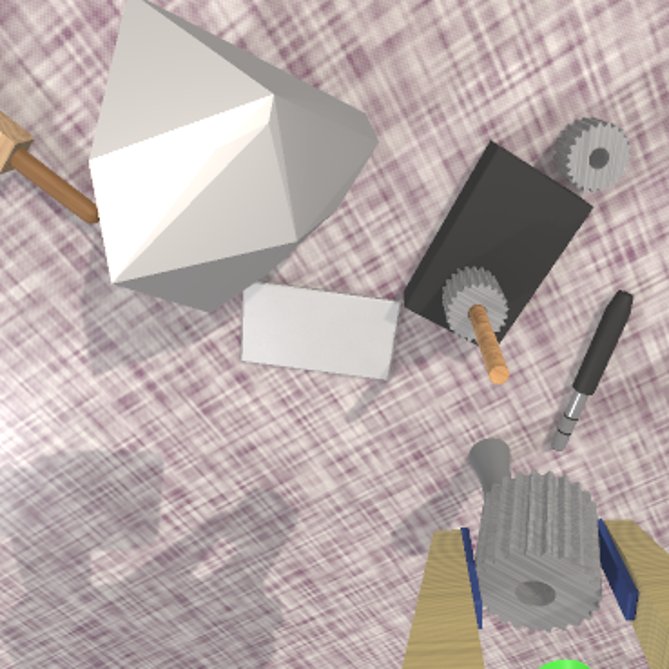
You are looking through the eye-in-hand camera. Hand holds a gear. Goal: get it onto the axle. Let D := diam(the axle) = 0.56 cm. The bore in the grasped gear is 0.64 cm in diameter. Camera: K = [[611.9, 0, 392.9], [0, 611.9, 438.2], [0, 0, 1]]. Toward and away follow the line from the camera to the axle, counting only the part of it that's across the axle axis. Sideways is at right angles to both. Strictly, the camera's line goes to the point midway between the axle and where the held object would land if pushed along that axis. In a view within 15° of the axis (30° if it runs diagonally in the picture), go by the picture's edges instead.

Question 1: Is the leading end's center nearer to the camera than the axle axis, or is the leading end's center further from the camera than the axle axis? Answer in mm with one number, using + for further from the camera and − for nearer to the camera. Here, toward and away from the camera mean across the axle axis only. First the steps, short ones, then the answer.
Leading end at [538, 511], axle at [499, 375]
Gap along the axis ≈ 60.0 mm
Pushed straight on, it lands at [490, 367]
Its miss has a component of 11.4 px nearer to the camera
Scale that way ≈ 3.31 px/mm
Offset = 11.4 / 3.31 = 3.4 mm
=> -3.4
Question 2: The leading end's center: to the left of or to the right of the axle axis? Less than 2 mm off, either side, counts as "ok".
ok
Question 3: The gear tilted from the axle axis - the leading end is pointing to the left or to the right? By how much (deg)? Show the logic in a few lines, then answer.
Leading end at [538, 511]
10 mm back along its center line: [537, 553]
If it were straight, that would be at [551, 549]
The difference has a component of 15.1 px to the left
At about 5.99 px/mm, that's 15.1 / 5.99 = 2.5 mm
Its rear end leans asin(2.5 / 10) = 14° that way, so its leading end points to the right
=> right, 14 degrees
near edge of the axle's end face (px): [496, 367]
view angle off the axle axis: 29 degrees
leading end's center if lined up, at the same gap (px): [551, 522]
